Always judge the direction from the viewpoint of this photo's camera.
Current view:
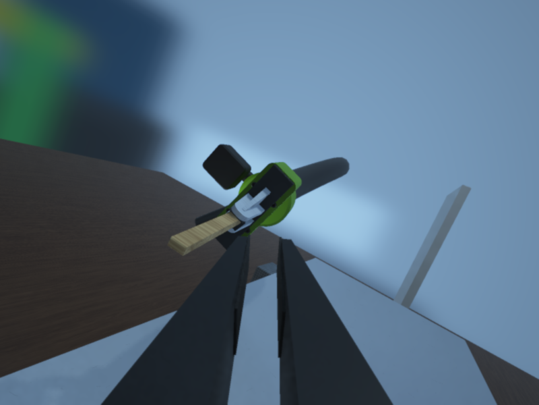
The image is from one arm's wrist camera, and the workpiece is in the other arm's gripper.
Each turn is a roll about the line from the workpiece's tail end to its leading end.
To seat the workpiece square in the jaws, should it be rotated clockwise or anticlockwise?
Clockwise
